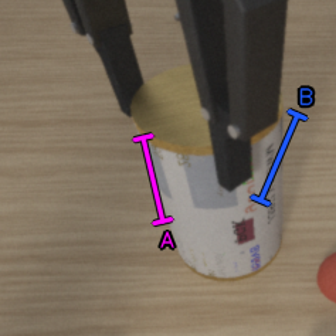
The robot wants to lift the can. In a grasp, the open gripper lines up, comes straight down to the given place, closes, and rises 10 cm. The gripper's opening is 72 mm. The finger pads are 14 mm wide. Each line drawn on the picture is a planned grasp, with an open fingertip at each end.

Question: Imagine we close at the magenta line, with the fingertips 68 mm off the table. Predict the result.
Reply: It slips out as the fingers close.
